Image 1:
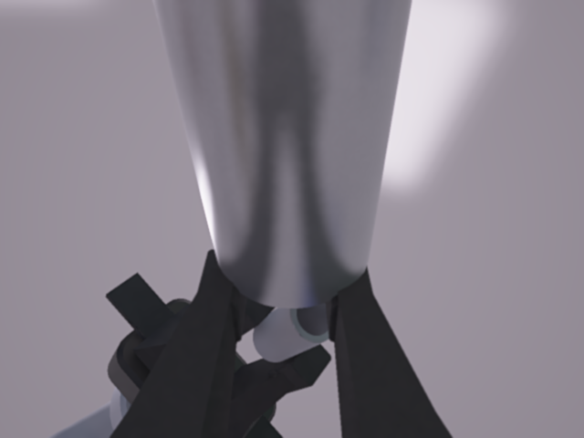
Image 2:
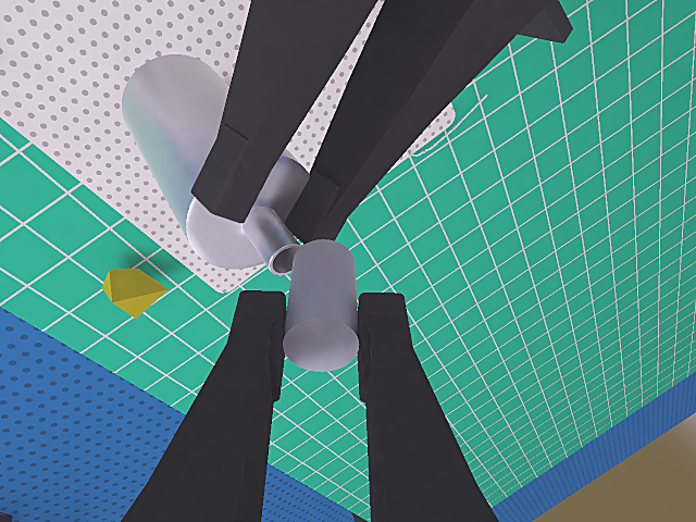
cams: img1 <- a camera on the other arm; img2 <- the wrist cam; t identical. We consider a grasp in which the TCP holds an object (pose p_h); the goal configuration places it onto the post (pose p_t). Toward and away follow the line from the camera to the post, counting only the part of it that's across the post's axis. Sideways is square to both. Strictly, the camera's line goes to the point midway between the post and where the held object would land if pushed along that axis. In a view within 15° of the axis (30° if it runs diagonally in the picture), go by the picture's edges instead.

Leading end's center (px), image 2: (324, 264)
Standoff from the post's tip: 6.3 mm

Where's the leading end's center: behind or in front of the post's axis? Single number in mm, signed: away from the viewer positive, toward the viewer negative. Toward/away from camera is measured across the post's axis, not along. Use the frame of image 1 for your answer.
-5.0
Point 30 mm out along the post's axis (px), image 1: (296, 338)

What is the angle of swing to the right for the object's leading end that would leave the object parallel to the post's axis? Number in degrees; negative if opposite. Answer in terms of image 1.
-29

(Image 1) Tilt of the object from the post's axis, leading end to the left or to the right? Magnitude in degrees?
Right, 29°
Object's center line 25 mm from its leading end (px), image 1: (279, 335)
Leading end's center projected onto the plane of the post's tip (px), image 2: (312, 250)

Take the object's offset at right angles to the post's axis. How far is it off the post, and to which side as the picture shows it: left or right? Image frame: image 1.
5.8 mm to the right
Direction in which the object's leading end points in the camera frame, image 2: [-0.02, -0.59, 0.81]
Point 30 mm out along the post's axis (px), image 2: (345, 341)
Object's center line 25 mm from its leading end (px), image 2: (321, 331)
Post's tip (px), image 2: (287, 260)

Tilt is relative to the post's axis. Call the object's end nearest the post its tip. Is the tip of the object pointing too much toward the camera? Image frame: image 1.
Yes

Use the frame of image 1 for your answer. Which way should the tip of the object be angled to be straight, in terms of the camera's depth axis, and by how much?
Away from the camera, 13°
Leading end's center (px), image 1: (314, 315)
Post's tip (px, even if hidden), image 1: (294, 289)
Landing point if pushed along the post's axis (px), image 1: (314, 304)

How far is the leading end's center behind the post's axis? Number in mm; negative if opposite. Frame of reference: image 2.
2.9

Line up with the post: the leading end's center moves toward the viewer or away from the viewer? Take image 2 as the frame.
Toward
